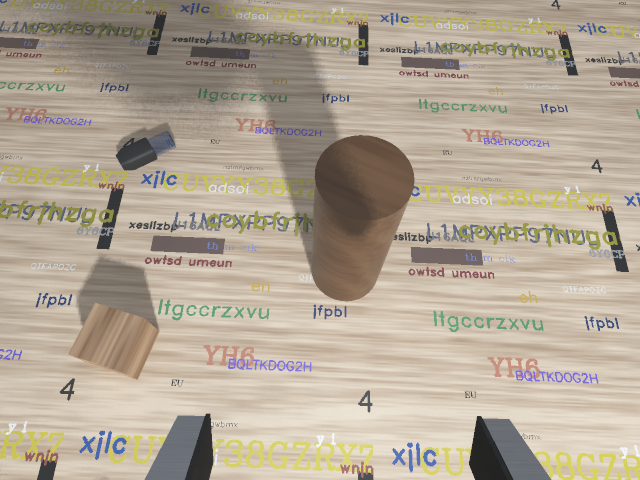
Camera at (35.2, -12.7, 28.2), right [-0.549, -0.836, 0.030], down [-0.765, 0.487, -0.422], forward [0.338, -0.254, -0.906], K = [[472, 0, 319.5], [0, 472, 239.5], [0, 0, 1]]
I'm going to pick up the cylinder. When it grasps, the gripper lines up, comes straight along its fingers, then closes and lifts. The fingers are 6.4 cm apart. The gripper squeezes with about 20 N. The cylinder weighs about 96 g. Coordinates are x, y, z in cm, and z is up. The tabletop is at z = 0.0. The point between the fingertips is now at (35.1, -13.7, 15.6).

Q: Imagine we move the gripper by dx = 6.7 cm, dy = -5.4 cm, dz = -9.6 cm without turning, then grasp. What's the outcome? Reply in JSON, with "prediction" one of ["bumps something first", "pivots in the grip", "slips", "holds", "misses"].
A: {"prediction": "slips"}

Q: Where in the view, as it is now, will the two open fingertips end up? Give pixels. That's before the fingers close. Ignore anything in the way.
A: (278, 261) and (404, 263)

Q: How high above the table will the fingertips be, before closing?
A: 6.1 cm
